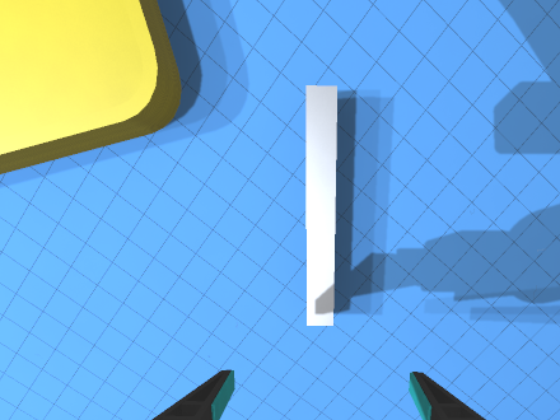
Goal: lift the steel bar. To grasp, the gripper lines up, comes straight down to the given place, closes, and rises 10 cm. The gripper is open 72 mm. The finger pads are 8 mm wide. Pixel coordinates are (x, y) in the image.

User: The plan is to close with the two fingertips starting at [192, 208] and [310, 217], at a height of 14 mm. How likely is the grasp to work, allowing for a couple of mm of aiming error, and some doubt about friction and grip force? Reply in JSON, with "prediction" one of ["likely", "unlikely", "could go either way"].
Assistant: {"prediction": "unlikely"}
